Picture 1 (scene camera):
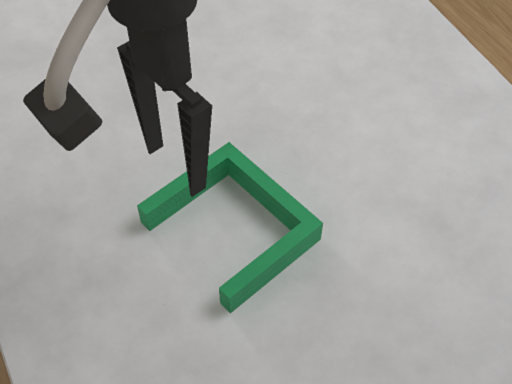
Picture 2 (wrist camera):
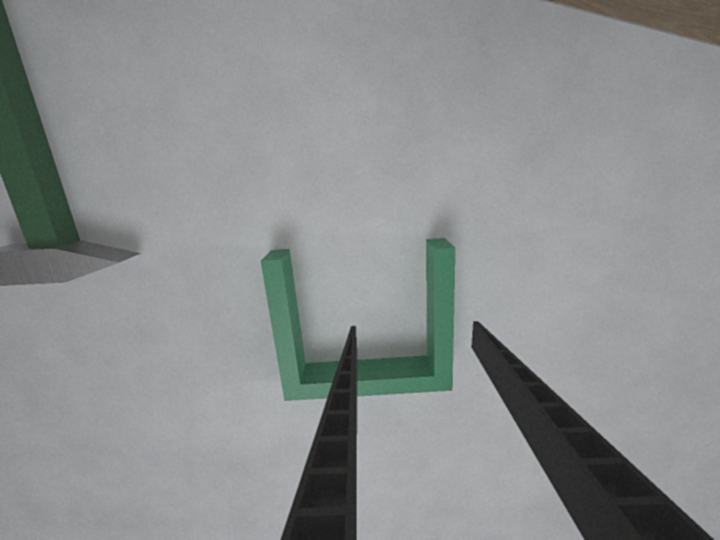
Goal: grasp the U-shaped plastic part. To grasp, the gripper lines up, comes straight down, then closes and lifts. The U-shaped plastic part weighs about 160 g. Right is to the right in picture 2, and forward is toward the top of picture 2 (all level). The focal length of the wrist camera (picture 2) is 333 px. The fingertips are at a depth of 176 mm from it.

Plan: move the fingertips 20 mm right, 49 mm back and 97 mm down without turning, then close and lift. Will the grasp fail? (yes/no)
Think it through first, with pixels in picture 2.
Open fingertips: [381, 331] and [452, 328]
Their height above the table: 12 mm
Way in: clear.
The fingers overlap it by 19 mm from their tips.
Width at the pads: 15 mm
Once gripped, the pads press on it head-on.
Weight: about 160 g
Center of mass: [364, 339], 65 mm horizontally from the middle of where it's gripped
The pads can hold that.
Answer: no

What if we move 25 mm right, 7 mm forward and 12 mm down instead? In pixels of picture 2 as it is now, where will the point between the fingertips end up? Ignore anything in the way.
[455, 314]

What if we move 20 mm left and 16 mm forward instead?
[377, 308]
